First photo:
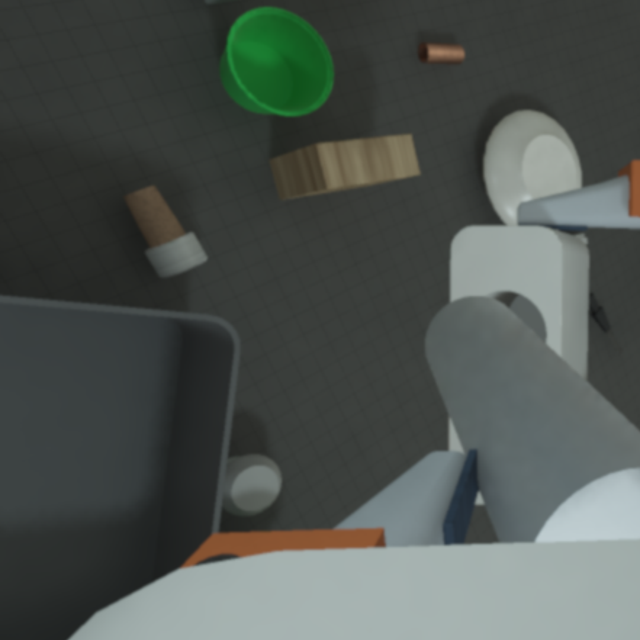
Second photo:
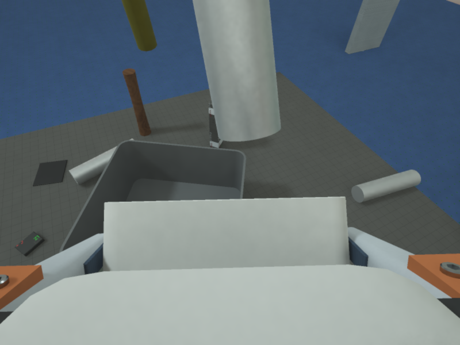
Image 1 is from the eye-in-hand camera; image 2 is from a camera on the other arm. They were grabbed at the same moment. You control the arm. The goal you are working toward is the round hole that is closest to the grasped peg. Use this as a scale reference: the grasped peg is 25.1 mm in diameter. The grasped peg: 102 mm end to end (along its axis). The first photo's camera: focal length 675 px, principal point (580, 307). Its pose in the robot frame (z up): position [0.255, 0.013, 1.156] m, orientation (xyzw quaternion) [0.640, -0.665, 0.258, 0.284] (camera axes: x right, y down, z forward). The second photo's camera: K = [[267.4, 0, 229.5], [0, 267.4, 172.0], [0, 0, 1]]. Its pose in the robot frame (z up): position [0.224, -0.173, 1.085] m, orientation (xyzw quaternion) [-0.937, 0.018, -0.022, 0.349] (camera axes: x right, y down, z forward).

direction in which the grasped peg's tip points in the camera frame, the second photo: [0.16, 0.91, 0.39]
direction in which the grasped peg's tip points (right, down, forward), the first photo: [-0.32, -0.21, 0.92]
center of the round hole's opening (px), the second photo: (251, 199)
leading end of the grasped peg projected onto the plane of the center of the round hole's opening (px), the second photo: (251, 199)
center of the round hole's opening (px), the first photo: (504, 334)
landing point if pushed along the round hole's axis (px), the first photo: (504, 334)
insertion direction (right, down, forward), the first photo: [0.17, -0.05, 0.98]
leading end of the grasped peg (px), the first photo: (474, 343)
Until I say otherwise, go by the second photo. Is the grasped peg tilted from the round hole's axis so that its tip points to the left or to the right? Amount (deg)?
6.1° right
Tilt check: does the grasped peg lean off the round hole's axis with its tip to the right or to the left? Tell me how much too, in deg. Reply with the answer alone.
6.1° right
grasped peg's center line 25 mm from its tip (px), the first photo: (494, 372)
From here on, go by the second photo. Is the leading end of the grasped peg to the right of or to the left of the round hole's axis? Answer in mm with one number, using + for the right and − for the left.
0.0
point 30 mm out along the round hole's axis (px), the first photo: (470, 344)
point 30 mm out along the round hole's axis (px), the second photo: (248, 124)
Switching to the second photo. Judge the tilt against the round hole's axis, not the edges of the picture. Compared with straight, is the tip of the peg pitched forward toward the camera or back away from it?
The tip is pitched back away from the camera.
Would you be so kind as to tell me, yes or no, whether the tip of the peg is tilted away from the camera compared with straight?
Yes
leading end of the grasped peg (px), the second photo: (249, 131)
